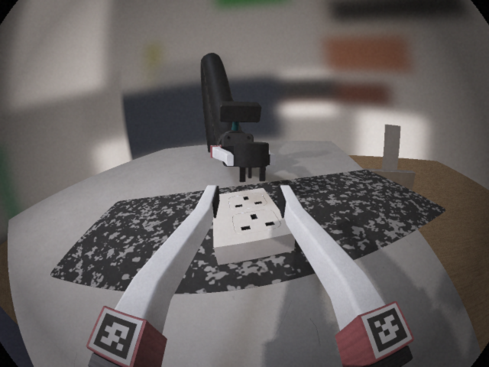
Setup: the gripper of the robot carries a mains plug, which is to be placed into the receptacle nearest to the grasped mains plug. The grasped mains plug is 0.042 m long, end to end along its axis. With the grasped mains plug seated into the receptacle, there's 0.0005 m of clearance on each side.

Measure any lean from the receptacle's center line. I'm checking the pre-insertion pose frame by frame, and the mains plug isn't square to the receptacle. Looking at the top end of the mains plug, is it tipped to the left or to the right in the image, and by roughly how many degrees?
To the right, about 5.7°
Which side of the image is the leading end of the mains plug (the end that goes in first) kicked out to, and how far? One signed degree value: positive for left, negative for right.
5.7°
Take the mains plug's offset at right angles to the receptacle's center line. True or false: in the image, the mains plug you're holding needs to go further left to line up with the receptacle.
True
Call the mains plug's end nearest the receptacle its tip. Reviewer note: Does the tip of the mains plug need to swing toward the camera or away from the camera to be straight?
The tip needs to swing 4.2° away from the camera.
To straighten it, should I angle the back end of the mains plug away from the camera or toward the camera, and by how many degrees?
Toward the camera, 4.2 degrees
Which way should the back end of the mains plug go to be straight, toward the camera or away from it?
Toward the camera, by 4.2°.
